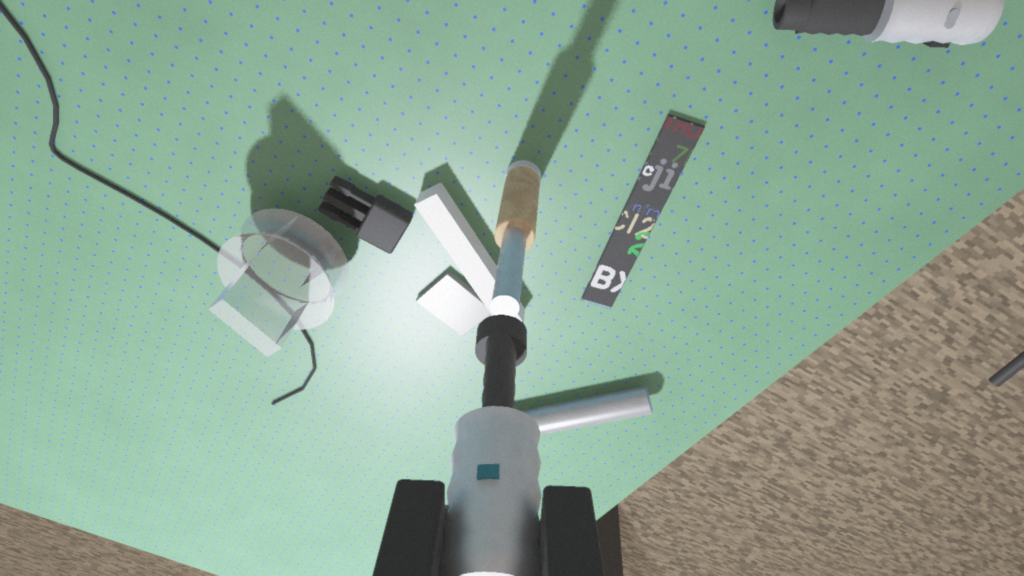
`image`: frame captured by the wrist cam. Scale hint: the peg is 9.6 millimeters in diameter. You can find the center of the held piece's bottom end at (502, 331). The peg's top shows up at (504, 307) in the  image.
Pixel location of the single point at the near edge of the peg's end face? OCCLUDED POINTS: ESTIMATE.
(506, 296)
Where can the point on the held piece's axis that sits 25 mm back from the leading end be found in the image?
(498, 400)
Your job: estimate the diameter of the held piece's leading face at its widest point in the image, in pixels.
50 px
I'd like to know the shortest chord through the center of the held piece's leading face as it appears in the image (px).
35 px
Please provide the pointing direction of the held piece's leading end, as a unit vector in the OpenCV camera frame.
[0.02, -0.65, 0.76]
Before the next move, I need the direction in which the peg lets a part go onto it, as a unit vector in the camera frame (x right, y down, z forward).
[0.07, -0.59, 0.81]
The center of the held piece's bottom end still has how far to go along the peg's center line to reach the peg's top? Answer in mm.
23.4 mm
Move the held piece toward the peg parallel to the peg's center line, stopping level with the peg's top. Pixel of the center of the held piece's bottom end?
(508, 284)
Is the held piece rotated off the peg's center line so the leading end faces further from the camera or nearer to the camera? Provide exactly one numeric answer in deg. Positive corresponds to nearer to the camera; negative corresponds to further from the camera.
4
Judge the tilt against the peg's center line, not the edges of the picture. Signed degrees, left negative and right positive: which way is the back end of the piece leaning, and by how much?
+4°
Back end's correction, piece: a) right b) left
b
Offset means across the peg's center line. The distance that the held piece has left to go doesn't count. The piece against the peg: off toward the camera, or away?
toward the camera
